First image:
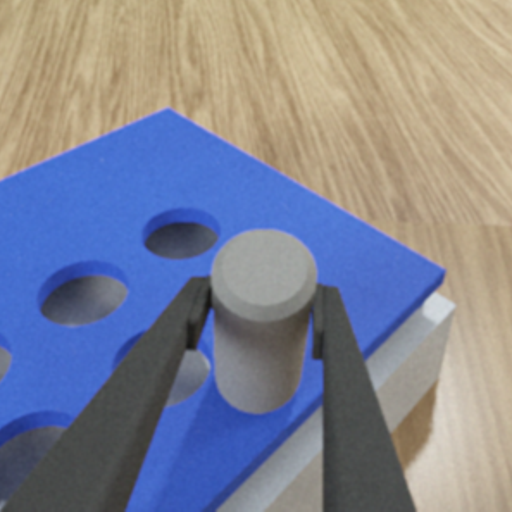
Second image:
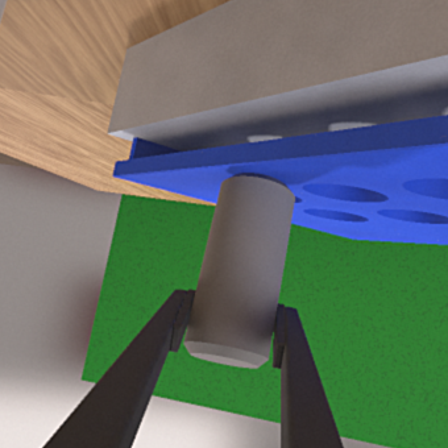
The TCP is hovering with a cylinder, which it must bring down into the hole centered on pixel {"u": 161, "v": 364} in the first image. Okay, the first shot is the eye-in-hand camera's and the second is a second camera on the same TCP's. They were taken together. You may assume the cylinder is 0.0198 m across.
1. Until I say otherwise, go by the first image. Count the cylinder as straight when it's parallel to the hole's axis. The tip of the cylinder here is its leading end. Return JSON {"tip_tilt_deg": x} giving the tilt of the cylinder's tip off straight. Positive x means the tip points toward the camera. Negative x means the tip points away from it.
{"tip_tilt_deg": -13.4}

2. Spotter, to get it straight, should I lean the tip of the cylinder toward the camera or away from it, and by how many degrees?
Toward the camera, 13.4°

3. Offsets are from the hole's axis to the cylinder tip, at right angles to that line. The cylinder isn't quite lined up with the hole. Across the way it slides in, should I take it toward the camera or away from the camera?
away

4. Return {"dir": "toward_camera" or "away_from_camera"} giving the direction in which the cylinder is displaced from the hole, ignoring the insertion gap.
{"dir": "toward_camera"}

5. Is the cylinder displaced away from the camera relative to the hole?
No

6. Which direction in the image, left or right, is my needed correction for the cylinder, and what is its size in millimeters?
Left, 22.1 mm
